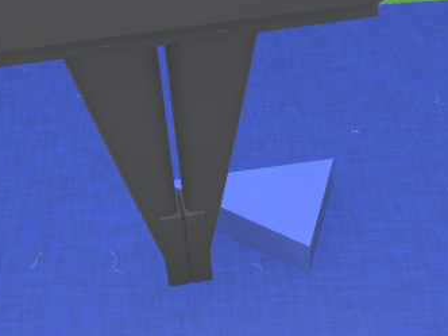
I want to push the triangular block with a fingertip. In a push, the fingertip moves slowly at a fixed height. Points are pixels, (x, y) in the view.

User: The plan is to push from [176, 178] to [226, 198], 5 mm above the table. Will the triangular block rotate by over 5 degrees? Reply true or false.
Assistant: true
